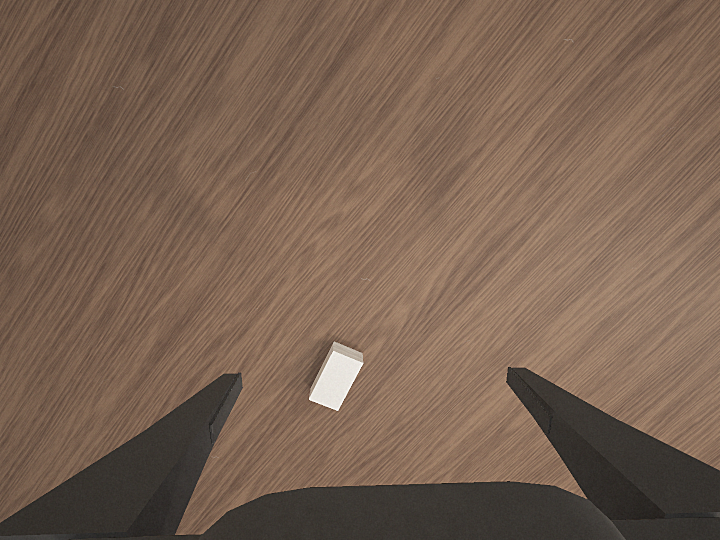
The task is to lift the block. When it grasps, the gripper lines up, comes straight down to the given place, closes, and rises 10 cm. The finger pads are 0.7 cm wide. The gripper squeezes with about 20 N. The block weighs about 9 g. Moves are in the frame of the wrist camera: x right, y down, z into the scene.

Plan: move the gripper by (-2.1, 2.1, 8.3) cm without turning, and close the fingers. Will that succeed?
Yes.
